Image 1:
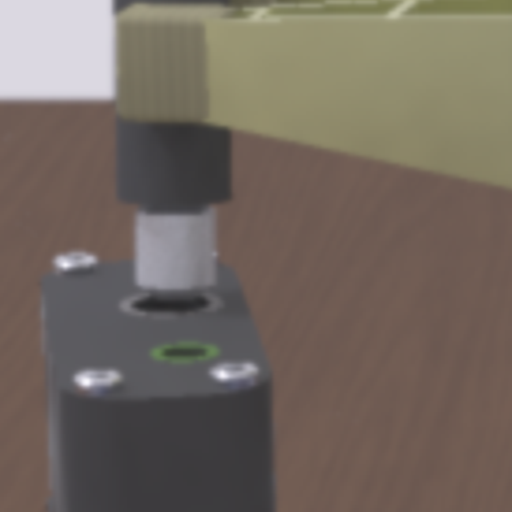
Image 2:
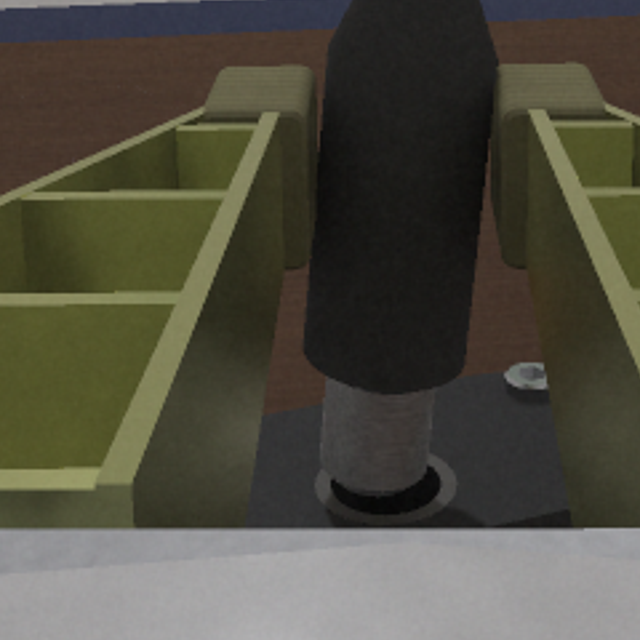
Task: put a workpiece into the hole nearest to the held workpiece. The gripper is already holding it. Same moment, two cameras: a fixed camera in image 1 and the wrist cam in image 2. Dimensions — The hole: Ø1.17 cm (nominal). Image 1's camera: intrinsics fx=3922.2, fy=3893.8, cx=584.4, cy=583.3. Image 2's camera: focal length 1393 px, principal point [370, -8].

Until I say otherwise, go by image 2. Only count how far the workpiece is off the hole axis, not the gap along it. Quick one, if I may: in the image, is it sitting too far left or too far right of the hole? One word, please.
left
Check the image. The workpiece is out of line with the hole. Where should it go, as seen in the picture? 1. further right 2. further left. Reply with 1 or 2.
1
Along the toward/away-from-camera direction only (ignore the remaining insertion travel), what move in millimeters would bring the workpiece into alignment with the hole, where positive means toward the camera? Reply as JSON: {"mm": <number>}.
{"mm": -1.3}
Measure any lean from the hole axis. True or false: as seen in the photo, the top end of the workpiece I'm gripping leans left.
False
